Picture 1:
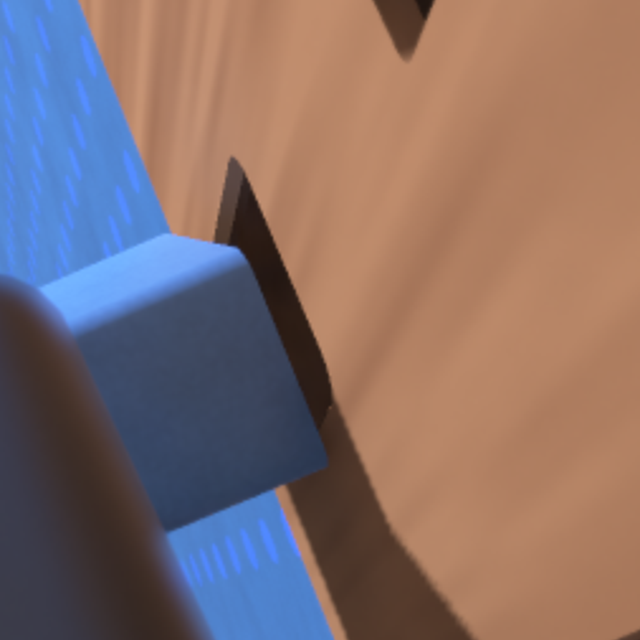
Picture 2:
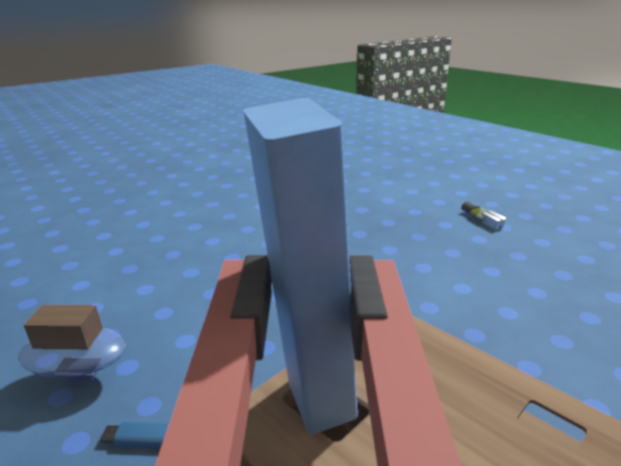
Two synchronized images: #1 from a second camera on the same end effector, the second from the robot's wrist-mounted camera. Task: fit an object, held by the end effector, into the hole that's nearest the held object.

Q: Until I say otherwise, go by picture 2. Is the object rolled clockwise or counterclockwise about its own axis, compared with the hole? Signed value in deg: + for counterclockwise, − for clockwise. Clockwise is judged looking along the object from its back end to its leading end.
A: -26
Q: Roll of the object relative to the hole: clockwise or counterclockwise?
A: Clockwise
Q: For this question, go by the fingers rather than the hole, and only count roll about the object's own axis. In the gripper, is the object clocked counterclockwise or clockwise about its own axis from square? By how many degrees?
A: Counterclockwise, 19°
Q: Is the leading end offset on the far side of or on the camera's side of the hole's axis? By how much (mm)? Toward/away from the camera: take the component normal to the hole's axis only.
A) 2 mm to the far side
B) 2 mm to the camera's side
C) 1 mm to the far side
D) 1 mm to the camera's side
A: A
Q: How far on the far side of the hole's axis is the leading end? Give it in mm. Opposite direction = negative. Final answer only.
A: 2
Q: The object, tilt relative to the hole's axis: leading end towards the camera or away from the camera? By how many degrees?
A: Away, 4°
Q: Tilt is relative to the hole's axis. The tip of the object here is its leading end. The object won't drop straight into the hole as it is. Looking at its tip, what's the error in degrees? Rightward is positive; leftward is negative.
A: +4°
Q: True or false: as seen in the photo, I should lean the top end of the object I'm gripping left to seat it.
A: False
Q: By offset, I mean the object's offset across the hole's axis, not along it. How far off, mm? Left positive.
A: 2 mm
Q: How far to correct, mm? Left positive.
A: -2 mm
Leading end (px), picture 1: (239, 341)
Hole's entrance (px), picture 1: (264, 324)
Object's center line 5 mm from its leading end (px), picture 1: (184, 364)
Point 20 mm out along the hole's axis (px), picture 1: (37, 398)
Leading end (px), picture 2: (321, 396)
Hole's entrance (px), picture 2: (326, 403)
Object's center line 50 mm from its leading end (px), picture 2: (309, 292)
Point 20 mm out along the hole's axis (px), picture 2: (325, 363)
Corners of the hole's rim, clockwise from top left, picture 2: (281, 397), (317, 370), (372, 409), (336, 442)
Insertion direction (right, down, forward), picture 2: [0.02, 0.89, 0.47]
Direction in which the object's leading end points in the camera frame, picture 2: [0.09, 0.85, 0.52]
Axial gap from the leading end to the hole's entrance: 2 mm
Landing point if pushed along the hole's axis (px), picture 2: (321, 399)
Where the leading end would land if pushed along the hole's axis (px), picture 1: (261, 334)
